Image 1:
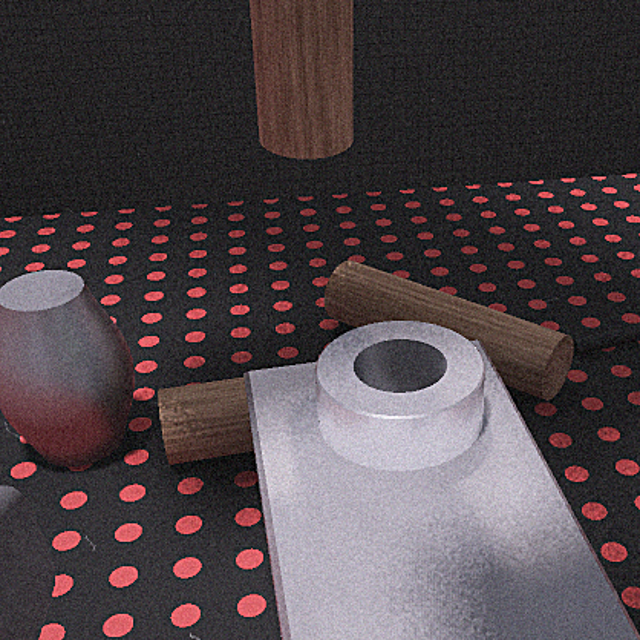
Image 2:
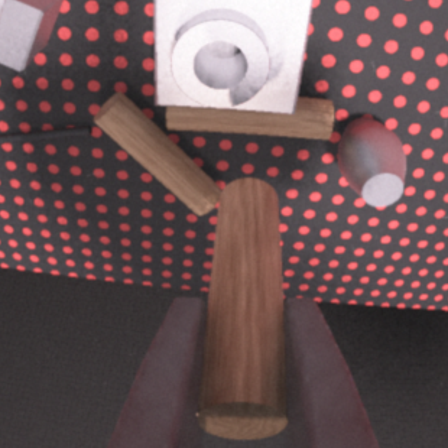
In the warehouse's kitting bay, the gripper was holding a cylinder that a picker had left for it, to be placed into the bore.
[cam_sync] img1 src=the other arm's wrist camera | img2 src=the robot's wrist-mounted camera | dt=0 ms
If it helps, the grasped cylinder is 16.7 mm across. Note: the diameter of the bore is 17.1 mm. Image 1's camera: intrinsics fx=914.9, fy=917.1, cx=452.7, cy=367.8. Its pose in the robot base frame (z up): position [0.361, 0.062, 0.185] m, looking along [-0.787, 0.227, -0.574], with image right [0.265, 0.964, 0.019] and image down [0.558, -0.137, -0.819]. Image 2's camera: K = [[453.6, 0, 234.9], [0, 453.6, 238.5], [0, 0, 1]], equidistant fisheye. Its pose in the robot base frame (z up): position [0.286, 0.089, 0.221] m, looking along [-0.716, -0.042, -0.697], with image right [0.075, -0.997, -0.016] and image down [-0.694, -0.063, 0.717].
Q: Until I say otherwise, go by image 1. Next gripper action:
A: Tilt the cylinder's rear end 2° left and 4° away from the camera, pivoting on its tip. Shift the cylinder 14.9 mm right and 23.9 mm toward the camera. Then slide it straight in.
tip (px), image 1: [306, 138]
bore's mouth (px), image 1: [400, 364]
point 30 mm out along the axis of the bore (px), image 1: [397, 213]
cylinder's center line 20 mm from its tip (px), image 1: [302, 25]
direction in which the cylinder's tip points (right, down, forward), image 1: [-0.06, 0.78, 0.62]
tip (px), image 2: [248, 202]
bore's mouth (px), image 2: [220, 65]
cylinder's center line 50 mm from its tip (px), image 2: [244, 350]
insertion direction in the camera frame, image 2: [0.02, -0.72, 0.70]
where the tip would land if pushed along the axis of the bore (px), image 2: [248, 137]
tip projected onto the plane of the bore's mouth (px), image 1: [318, 300]

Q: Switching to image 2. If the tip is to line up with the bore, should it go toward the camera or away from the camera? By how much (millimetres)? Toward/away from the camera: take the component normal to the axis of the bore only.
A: toward, 26.4 mm

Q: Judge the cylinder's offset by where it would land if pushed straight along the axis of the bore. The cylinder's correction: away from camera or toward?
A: Toward the camera.
